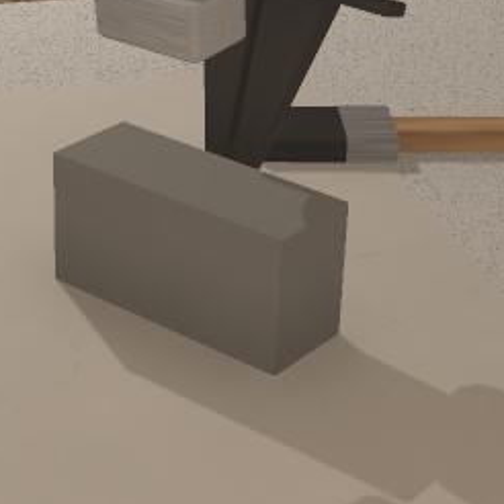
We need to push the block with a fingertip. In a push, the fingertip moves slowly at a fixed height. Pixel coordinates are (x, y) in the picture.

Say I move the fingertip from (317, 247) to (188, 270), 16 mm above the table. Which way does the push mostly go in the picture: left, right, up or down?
left

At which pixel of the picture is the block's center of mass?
(195, 242)

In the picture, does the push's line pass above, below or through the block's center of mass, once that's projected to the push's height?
Through it

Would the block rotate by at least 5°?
No
